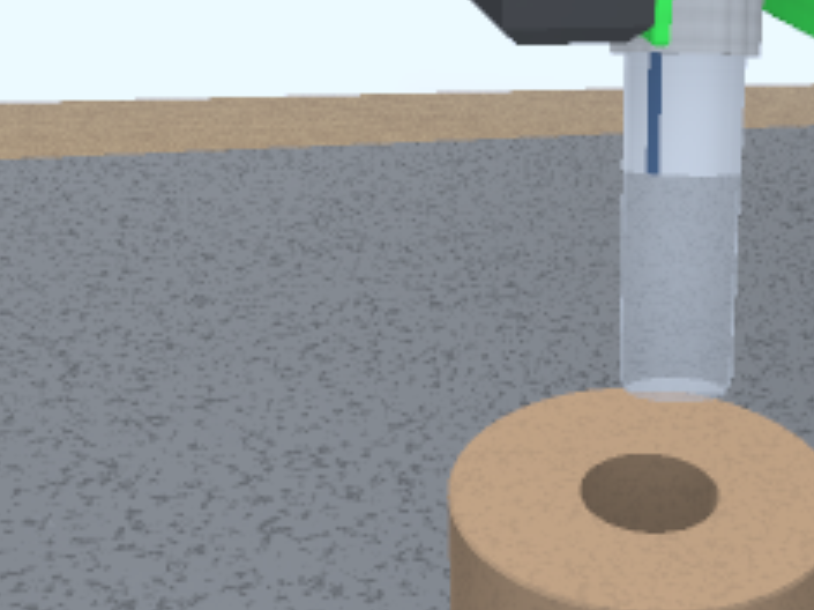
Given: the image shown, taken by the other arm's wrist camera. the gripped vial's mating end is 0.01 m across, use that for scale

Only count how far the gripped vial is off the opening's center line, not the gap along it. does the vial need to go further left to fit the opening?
yes
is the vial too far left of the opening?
no
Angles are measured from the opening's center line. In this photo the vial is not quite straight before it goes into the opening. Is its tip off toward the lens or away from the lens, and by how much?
Toward the lens, 15°
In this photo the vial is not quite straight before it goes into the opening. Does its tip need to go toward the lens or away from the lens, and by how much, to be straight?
Away from the lens, 15°
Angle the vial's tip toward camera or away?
away
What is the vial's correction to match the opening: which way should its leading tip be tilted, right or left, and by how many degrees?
Left, 3 degrees
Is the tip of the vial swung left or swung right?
It's swung right.
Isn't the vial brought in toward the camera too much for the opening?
Yes
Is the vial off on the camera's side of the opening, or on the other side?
the camera's side
